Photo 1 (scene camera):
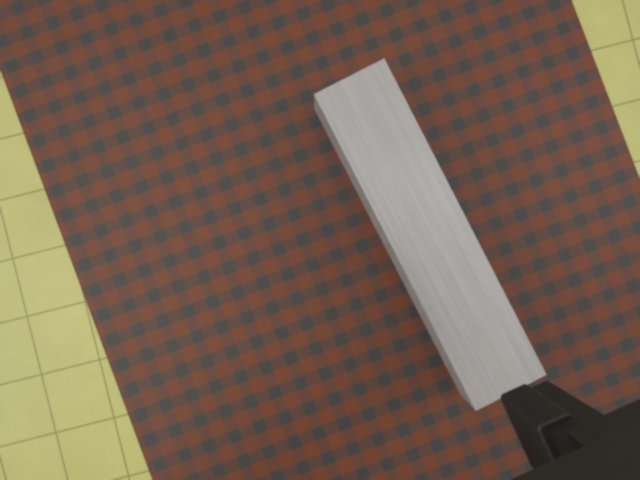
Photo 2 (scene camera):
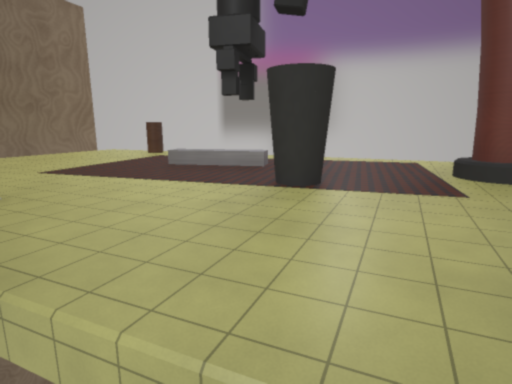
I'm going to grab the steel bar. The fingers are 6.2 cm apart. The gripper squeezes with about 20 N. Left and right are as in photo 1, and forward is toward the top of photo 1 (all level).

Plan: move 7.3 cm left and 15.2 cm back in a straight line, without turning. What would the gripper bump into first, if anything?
The cup
